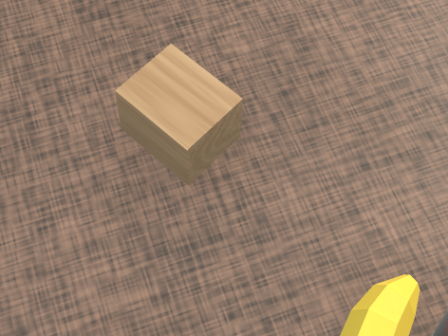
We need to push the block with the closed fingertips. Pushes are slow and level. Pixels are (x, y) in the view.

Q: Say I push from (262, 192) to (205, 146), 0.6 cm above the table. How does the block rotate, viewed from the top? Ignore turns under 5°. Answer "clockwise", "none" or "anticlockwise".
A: none

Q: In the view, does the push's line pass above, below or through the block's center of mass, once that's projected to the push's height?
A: Through it

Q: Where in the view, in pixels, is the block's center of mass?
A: (179, 114)
